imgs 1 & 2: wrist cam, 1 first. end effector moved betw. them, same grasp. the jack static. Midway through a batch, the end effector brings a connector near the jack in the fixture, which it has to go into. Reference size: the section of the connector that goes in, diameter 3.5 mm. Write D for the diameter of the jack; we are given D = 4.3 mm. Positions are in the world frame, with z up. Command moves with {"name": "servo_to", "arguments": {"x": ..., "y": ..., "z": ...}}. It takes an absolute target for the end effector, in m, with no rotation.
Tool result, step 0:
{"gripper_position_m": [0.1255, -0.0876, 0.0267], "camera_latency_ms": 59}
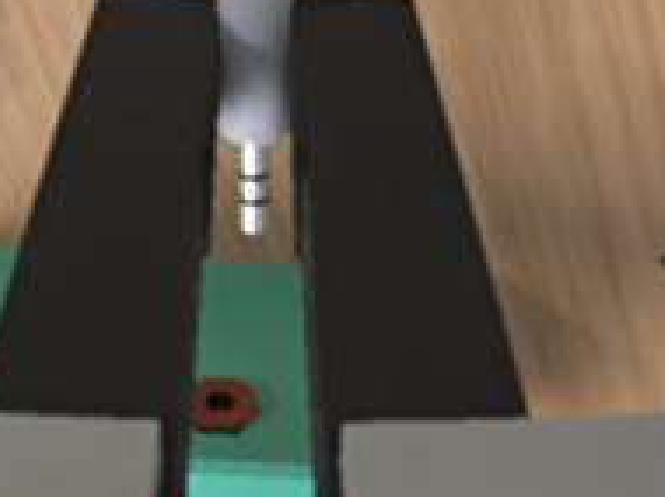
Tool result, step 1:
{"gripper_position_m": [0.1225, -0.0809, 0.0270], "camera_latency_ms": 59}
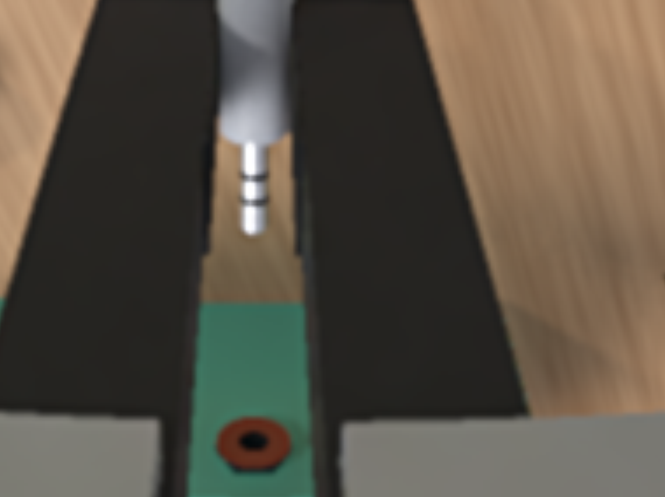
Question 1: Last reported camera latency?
59 ms
